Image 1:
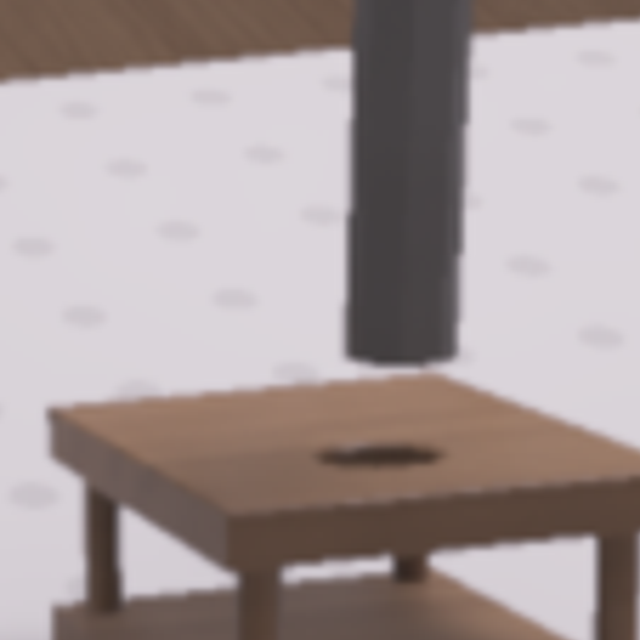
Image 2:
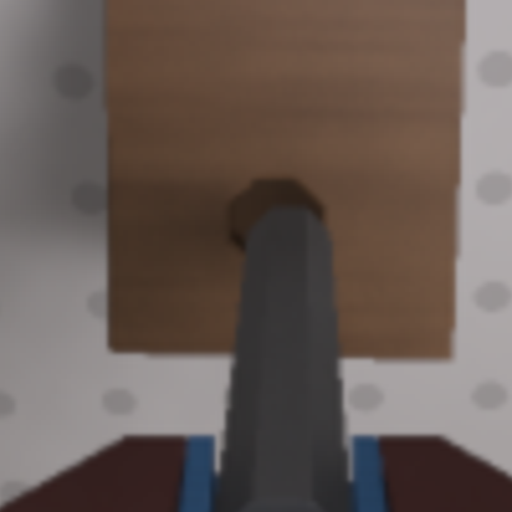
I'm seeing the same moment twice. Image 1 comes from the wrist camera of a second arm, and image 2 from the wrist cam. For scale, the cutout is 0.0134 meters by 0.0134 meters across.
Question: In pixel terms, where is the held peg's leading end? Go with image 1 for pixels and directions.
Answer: [400, 359]
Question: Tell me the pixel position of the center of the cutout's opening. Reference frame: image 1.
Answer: [379, 454]
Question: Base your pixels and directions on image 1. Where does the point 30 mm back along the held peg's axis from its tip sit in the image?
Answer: [410, 84]
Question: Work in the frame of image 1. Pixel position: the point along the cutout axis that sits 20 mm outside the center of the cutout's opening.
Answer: [381, 276]
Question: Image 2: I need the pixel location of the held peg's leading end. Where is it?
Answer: [289, 246]
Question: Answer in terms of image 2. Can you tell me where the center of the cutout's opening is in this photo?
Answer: [276, 224]
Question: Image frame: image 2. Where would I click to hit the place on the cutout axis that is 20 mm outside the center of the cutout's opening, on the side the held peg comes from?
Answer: [270, 265]
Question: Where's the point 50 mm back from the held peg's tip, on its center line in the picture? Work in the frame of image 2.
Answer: [286, 385]
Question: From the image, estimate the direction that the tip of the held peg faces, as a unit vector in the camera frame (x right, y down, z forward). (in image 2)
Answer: [0.01, -0.19, 0.98]
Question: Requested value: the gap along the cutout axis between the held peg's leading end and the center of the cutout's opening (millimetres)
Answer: 10.6 mm
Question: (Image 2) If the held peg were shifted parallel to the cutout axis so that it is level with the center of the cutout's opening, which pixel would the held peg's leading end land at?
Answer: [291, 225]
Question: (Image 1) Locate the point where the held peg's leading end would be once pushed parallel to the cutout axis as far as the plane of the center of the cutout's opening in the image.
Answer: [398, 452]
